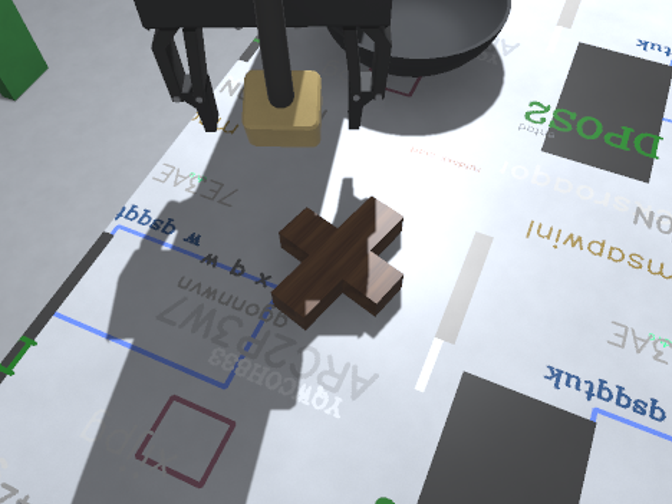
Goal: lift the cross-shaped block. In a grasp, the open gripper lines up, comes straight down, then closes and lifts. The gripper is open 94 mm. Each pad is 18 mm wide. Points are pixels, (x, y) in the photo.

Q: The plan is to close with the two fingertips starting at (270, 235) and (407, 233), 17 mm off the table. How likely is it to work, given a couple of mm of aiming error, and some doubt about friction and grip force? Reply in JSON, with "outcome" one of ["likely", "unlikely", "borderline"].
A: {"outcome": "borderline"}
